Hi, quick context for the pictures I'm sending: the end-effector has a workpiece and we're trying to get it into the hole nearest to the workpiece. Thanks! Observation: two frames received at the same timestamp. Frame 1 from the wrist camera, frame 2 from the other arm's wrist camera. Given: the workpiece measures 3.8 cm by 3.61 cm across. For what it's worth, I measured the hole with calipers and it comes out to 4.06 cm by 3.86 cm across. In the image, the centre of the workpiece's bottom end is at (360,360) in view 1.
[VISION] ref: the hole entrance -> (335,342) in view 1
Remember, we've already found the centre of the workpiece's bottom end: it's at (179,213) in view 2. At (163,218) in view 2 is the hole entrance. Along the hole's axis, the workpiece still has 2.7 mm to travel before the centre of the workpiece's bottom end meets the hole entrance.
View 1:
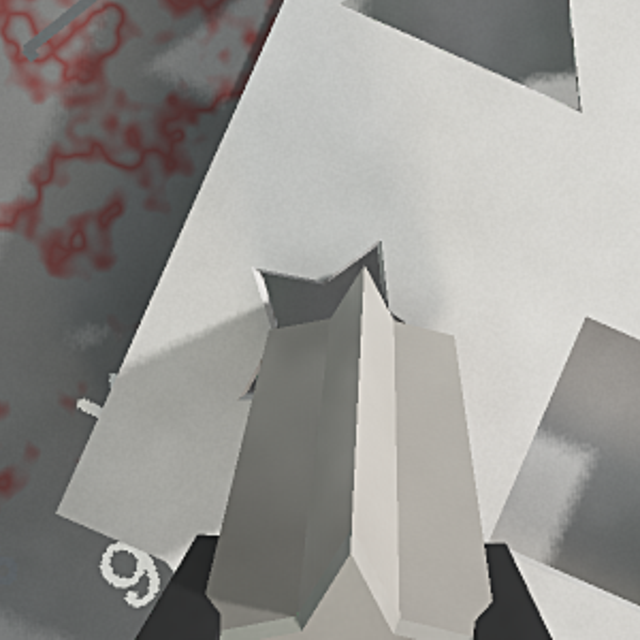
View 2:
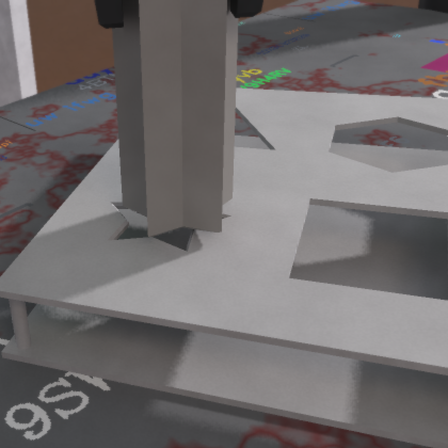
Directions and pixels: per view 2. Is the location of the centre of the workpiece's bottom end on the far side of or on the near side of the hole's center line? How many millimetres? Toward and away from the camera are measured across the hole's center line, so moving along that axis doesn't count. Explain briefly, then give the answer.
View 2: leading end at (179,213), hole at (163,218)
View 1: leading end at (360,360), hole at (335,342)
Let g be the gap along the axis, d the offset away from view 2's camera, and s the offset to the right in view 2
s ≈ 5.6 mm
In view 2 it looks 1.4 mm out along the axis: 0.87 g + 0.49 d - 0.01 s = 1.4
In view 1 it looks 3.0 mm out along the axis: 0.4 g - 0.92 d + 0.03 s = 3.0
Solving: g = 2.7 mm, d = -1.9 mm
=> near side, 1.9 mm
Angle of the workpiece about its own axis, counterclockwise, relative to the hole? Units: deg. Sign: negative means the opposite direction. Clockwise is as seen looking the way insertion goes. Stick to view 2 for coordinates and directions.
+22
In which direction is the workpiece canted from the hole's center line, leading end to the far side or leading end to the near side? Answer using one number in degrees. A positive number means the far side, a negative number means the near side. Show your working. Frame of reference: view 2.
If it were straight, the workpiece would be seen about 61° from end-on
It's seen about 61° from end-on
Its tail end leans 61 - 61 = 0°
=> 0
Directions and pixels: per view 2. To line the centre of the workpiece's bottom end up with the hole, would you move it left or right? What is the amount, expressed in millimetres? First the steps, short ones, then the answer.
Leading end at (179,213), hole at (163,218)
Gap along the axis ≈ 2.7 mm
Pushed straight in, it lands at (179,220)
Its miss has a component of 16.4 px right
Scale that way ≈ 2.94 px/mm
Offset = 16.4 / 2.94 = 5.6 mm
=> left, 5.6 mm
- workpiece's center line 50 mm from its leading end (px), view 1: (354,500)
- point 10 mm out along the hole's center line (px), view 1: (333,364)
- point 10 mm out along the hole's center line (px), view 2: (162,192)
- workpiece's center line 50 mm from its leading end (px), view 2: (177,68)
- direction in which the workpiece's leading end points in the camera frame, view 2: [0.08, 0.85, 0.53]
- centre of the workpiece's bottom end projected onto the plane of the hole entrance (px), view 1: (360,354)
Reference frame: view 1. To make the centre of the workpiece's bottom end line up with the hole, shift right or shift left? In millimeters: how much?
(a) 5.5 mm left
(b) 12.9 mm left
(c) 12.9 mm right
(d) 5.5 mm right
a
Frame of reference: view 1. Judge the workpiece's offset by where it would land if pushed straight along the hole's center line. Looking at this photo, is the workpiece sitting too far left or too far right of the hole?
It's sitting too far right.
